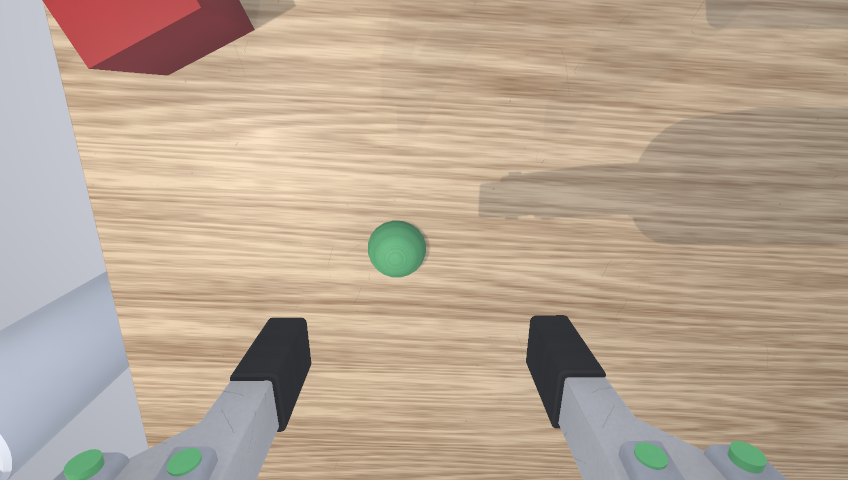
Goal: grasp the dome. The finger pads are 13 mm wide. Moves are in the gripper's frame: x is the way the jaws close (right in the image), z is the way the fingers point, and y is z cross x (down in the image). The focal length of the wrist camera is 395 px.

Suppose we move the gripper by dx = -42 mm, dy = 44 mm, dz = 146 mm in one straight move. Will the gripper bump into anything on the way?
Yes.

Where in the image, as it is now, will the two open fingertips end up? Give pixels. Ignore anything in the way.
(308, 268) and (397, 268)

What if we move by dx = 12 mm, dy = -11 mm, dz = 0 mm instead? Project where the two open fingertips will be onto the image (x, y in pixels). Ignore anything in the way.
(352, 303) and (578, 302)
